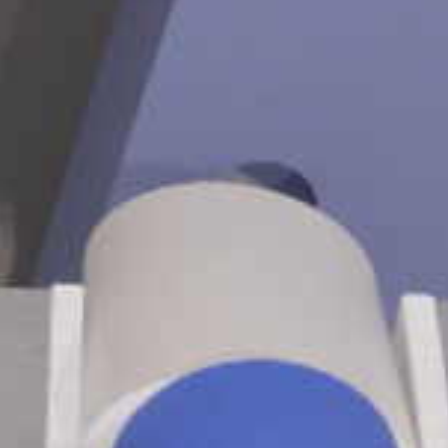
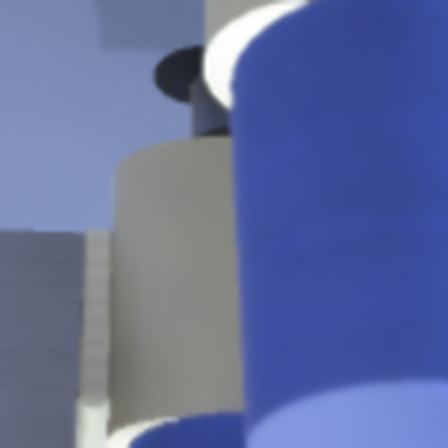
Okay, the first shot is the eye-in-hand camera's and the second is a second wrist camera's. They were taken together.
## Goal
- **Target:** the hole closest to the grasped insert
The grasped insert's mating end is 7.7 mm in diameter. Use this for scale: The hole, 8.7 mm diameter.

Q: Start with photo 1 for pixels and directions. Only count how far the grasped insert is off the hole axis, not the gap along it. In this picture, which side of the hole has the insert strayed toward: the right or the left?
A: It has strayed toward the left.
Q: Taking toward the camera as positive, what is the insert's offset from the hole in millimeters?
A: 0.6 mm
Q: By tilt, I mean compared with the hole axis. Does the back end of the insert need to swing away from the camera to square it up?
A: Yes
